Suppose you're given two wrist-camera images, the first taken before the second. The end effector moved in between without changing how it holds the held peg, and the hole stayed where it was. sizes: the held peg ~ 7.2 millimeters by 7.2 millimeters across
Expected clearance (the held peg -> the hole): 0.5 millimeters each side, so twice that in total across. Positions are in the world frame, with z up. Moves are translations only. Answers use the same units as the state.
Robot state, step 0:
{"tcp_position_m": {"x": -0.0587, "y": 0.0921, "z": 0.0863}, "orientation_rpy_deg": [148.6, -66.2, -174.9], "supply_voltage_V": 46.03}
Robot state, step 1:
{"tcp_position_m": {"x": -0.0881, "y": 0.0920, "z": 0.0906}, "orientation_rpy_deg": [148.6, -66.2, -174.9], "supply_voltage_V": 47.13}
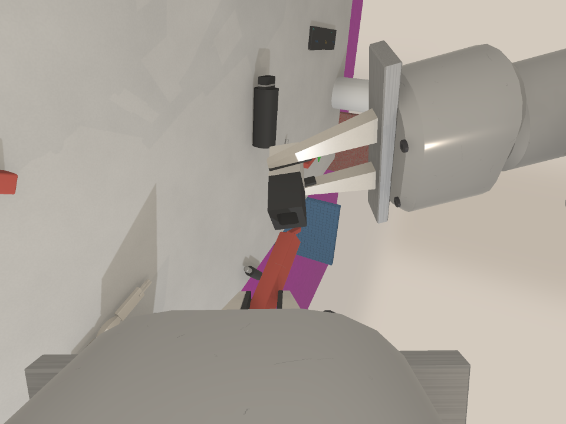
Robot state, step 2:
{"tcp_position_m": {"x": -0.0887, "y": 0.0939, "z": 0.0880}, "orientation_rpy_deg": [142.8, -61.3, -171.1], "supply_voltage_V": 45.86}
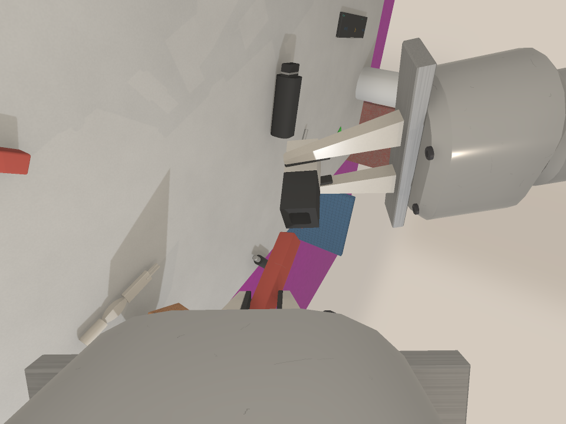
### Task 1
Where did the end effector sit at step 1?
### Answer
{"x": -0.0881, "y": 0.0920, "z": 0.0906}
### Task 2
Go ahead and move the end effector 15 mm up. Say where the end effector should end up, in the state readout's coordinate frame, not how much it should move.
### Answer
{"x": -0.0887, "y": 0.0939, "z": 0.1030}
